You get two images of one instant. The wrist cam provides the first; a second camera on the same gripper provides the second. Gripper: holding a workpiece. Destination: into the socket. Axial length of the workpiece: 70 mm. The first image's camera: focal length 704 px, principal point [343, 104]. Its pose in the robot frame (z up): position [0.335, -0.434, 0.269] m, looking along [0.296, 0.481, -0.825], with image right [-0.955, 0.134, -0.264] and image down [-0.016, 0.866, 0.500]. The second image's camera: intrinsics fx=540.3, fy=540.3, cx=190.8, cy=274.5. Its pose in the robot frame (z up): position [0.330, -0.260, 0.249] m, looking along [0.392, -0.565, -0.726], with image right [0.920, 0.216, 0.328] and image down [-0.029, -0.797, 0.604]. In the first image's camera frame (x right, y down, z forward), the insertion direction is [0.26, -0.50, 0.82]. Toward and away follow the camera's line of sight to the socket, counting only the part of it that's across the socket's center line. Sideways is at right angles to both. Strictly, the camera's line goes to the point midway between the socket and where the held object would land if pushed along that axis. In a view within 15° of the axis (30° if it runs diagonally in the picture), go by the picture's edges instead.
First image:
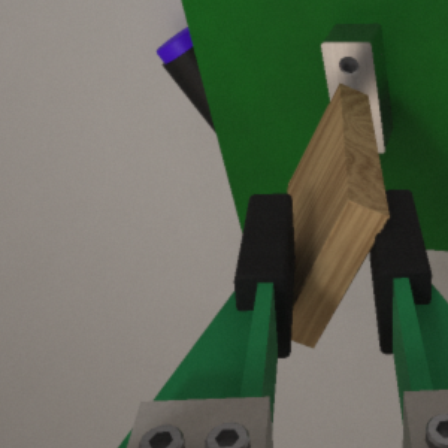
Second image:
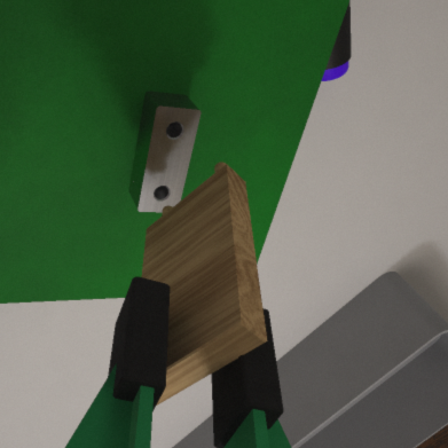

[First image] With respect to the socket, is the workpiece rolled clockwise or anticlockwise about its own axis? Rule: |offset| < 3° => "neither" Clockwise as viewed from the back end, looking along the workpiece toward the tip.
clockwise
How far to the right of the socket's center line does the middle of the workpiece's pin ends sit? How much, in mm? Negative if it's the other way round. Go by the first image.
-3.2
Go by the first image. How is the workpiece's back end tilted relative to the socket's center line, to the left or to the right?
right
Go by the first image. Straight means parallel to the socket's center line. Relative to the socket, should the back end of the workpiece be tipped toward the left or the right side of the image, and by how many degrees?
Toward the left side, 12 degrees
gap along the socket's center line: 16.5 mm
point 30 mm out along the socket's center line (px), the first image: [325, 156]
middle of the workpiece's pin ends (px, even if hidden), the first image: [326, 127]
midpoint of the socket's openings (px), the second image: [168, 163]
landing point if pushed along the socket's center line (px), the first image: [342, 98]
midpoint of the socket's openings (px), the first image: [353, 99]
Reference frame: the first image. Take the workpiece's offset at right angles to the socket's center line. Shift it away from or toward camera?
Toward
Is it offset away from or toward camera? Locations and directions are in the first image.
Away
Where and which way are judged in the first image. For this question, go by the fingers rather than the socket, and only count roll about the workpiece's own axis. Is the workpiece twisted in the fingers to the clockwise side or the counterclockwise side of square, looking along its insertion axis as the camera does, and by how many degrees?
the clockwise side, 27 degrees
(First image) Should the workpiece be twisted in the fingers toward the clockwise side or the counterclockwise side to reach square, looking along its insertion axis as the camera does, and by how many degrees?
the counterclockwise side, 27 degrees
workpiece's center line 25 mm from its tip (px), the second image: [194, 238]
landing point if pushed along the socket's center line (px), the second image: [177, 165]
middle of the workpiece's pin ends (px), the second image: [194, 189]
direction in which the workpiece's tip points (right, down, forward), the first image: [-0.03, -0.38, 0.93]
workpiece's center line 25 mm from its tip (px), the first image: [327, 168]
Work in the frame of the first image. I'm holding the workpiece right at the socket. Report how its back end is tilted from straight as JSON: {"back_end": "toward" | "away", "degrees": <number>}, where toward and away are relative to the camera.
{"back_end": "toward", "degrees": 15}
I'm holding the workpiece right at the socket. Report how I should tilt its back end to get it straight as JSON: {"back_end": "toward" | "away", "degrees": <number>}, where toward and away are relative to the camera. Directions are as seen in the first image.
{"back_end": "away", "degrees": 15}
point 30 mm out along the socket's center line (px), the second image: [198, 210]
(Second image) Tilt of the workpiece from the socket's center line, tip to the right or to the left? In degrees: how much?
18° right
